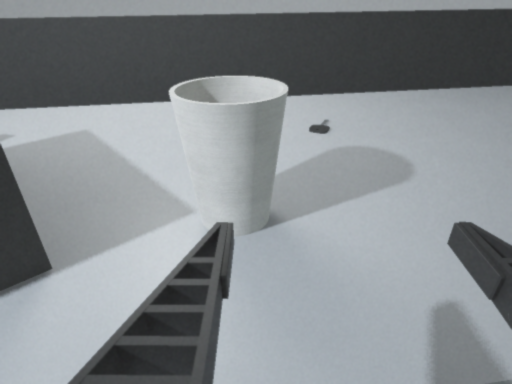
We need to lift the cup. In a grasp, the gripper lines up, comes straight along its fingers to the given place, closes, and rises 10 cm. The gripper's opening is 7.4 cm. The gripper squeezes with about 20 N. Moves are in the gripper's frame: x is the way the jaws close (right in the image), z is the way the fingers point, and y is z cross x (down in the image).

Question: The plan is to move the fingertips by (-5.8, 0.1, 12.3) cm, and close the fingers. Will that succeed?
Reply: No.

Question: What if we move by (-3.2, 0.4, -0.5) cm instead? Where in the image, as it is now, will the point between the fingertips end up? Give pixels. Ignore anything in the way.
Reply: (248, 252)

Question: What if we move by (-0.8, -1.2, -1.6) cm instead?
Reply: (329, 234)

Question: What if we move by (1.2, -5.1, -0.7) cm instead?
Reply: (417, 86)

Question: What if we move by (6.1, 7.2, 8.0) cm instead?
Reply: (398, 246)
